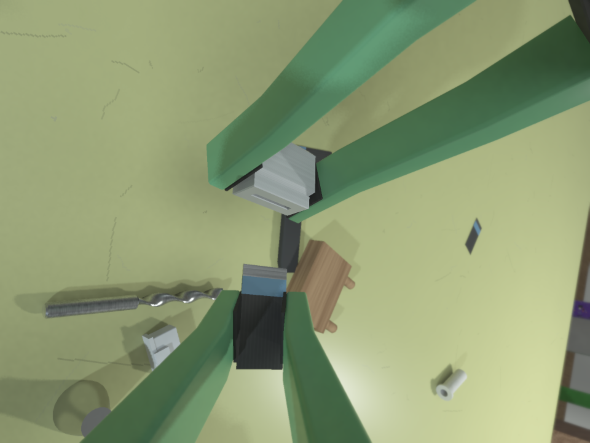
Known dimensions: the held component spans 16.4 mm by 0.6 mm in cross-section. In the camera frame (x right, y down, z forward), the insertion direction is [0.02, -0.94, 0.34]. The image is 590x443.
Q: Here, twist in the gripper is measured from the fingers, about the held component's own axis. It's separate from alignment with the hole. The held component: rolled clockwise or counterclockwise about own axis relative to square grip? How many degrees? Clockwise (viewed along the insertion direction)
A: 28° clockwise
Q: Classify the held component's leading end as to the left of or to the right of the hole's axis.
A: Left
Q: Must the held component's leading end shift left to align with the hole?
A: No
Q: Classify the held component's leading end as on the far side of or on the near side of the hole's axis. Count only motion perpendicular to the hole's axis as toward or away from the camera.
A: Far side
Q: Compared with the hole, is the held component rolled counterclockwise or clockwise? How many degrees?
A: 18° counterclockwise
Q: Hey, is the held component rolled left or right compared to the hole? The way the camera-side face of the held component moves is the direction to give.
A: Left
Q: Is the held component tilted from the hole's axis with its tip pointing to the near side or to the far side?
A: Near side
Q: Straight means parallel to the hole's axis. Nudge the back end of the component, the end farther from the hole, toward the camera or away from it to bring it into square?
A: Toward the camera
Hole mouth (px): (272, 202)
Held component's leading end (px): (265, 266)
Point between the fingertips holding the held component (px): (263, 314)
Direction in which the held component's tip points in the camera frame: [0.04, -0.97, 0.25]
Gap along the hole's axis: 23.3 mm
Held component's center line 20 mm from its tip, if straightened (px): (262, 325)
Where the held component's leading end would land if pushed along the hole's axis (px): (268, 204)
